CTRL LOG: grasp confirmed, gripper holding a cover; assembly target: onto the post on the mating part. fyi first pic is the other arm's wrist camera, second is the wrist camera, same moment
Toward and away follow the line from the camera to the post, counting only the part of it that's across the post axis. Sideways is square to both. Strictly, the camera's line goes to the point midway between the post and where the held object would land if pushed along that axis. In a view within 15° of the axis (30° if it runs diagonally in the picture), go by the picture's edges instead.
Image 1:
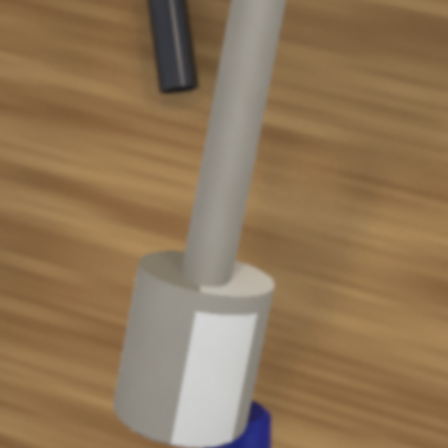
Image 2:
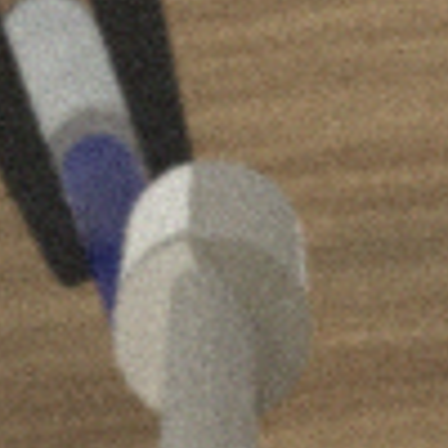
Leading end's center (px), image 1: (180, 414)
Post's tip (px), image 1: (236, 411)
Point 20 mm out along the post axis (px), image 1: (235, 231)
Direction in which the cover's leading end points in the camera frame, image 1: [-0.19, 0.97, 0.13]
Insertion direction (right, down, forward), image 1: [0.00, 0.99, 0.16]
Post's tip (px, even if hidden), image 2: (161, 327)
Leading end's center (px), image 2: (213, 245)
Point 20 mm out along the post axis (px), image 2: (202, 430)
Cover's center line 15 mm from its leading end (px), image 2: (212, 332)
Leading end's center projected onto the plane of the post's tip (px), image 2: (208, 236)
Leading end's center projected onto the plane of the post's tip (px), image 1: (180, 436)

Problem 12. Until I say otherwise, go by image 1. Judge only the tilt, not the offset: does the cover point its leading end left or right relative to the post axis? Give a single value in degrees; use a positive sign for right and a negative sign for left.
-11

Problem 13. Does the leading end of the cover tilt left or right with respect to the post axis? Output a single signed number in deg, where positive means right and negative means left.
-11

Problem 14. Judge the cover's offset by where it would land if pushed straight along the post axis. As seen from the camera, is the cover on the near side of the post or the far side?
near

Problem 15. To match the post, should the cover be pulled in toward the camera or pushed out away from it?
Pushed out
